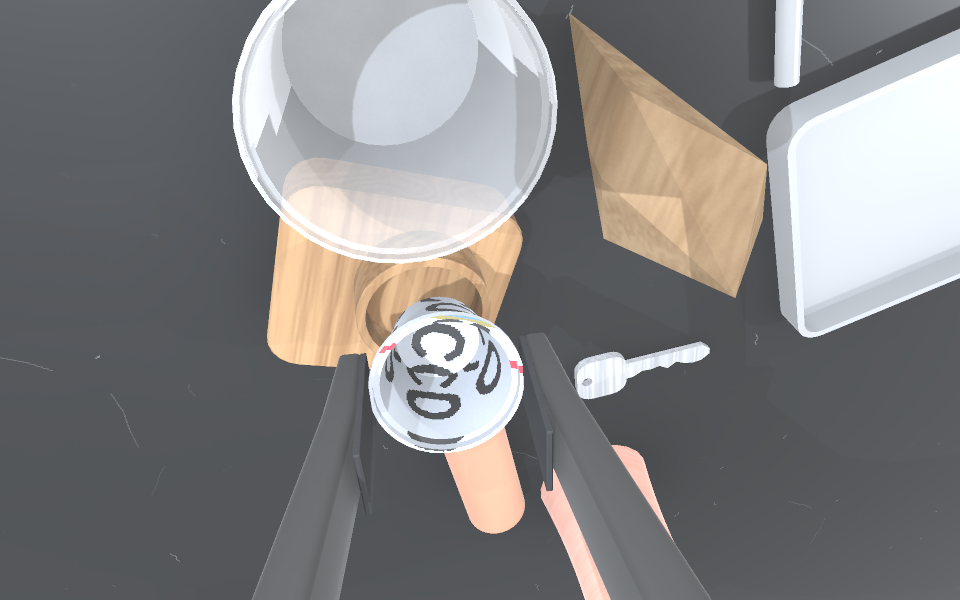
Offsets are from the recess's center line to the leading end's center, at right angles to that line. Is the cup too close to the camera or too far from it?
Too far
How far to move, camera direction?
3.7 mm toward the camera.
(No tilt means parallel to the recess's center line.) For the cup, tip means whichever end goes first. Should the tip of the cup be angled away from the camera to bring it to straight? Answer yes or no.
no
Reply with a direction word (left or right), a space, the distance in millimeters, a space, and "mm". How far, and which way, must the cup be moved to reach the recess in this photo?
left 2.0 mm
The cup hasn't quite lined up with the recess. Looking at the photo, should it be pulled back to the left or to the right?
It should be pulled back to the left.
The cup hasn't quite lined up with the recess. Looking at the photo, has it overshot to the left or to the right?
It has overshot to the right.
